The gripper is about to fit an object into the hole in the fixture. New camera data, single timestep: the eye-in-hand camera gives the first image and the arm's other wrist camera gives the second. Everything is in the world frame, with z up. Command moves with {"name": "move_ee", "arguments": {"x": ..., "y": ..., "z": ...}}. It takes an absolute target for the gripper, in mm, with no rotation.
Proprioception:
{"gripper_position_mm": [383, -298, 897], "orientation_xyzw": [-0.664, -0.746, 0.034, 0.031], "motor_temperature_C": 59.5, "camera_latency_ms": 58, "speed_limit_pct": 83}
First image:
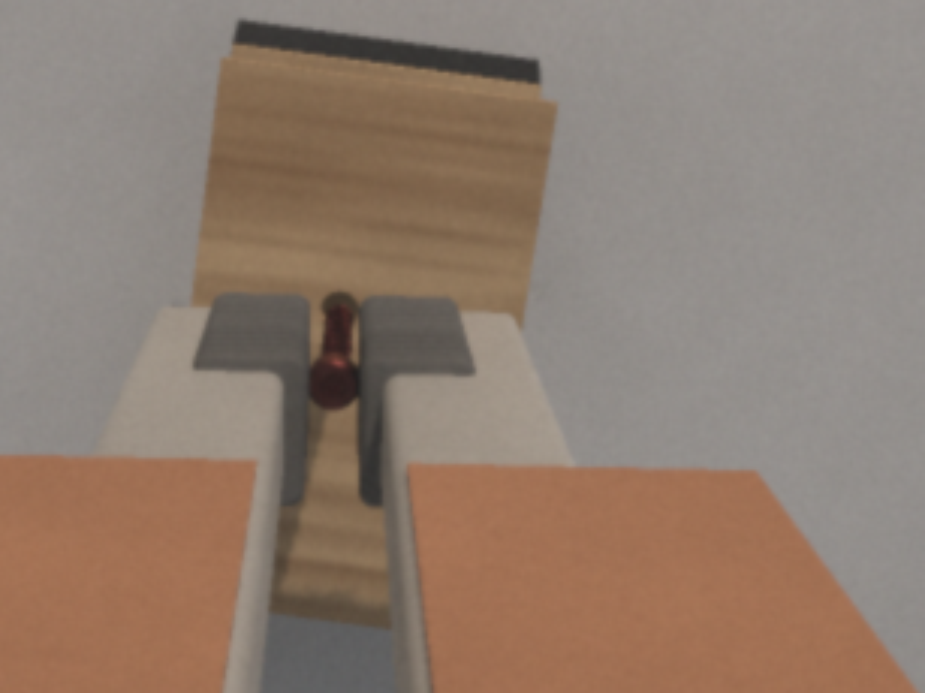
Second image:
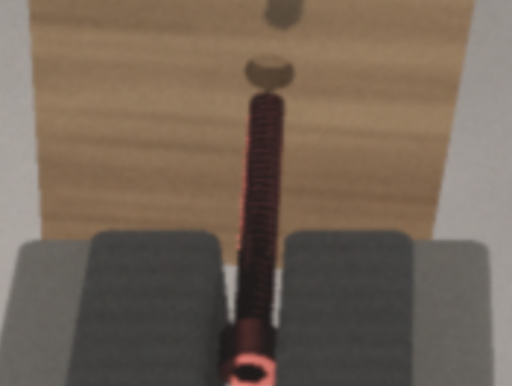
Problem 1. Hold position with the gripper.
{"name": "move_ee", "arguments": {"x": 383, "y": -298, "z": 897}}
